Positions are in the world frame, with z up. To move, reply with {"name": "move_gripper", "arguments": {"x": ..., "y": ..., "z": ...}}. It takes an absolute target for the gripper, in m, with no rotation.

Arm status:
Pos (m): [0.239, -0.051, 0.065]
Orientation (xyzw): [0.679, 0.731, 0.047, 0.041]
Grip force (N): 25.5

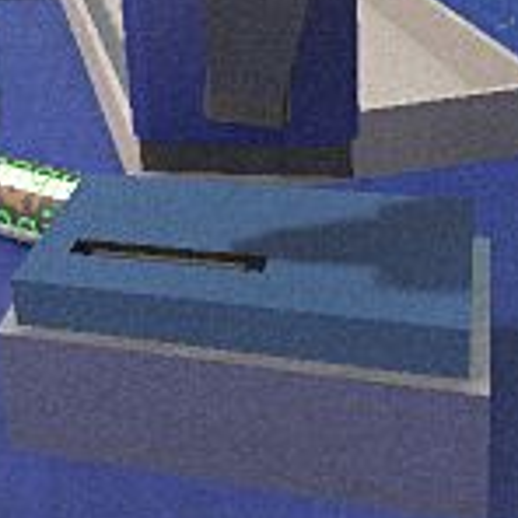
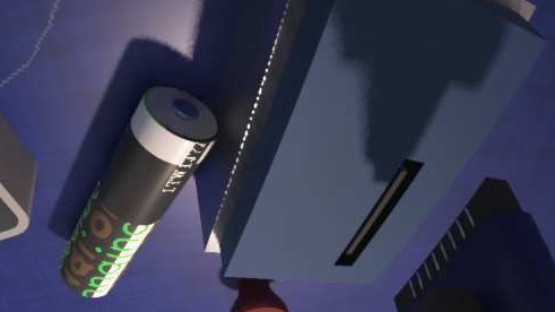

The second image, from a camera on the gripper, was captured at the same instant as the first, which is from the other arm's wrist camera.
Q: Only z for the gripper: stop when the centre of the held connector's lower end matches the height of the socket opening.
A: {"name": "move_gripper", "arguments": {"x": 0.239, "y": -0.051, "z": 0.047}}
